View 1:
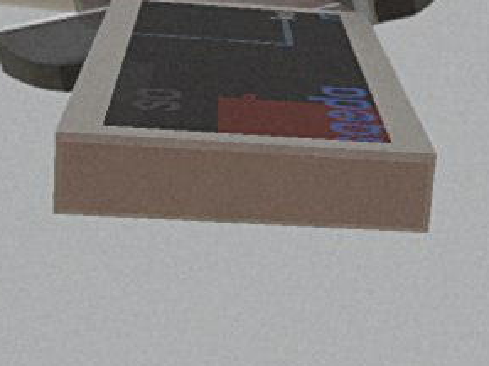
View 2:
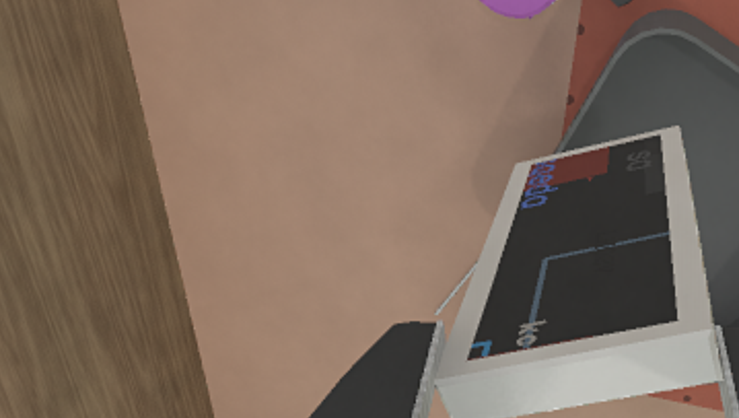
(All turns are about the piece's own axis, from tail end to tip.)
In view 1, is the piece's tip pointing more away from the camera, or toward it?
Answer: Toward
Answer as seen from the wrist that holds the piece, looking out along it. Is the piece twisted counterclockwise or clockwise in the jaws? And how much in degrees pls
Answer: Counterclockwise, 16 degrees
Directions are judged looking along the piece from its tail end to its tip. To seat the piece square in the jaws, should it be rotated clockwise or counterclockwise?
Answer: Clockwise
